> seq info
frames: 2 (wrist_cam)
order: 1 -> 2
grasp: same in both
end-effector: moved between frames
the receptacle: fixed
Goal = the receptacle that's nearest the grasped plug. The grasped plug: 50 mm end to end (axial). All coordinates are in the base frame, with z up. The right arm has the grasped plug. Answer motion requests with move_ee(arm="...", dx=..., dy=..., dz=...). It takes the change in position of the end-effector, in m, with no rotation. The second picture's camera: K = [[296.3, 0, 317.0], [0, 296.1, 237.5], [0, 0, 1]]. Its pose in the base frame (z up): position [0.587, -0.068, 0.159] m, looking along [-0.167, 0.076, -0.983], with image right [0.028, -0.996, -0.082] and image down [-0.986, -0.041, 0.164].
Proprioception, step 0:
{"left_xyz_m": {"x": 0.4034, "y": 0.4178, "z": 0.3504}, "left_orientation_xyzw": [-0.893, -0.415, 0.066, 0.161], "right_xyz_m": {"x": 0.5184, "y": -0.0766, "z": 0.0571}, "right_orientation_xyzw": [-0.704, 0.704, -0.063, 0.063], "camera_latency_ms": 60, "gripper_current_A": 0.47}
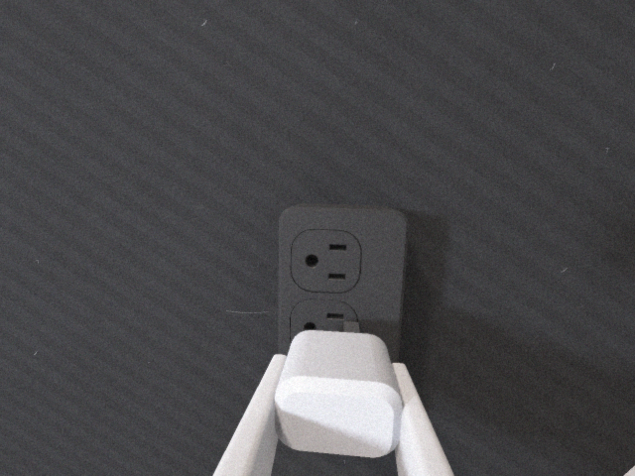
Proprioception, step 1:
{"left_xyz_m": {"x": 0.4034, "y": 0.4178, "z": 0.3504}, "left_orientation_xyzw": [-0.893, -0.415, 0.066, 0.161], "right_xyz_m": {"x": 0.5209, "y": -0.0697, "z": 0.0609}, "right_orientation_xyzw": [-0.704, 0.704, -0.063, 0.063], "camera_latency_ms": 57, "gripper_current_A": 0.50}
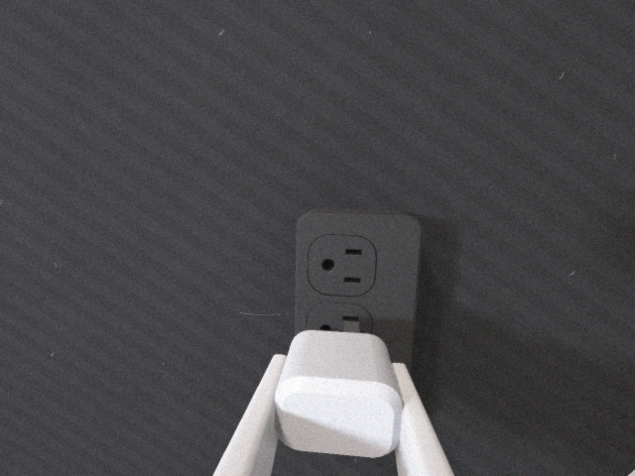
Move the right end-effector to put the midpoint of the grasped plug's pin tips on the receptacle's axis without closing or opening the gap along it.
move_ee(arm="right", dx=-0.0002, dy=0.0000, dz=0.0000)
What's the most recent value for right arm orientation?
[-0.704, 0.704, -0.063, 0.063]
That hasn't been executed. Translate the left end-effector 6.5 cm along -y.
move_ee(arm="left", dx=0.0000, dy=-0.0650, dz=0.0000)
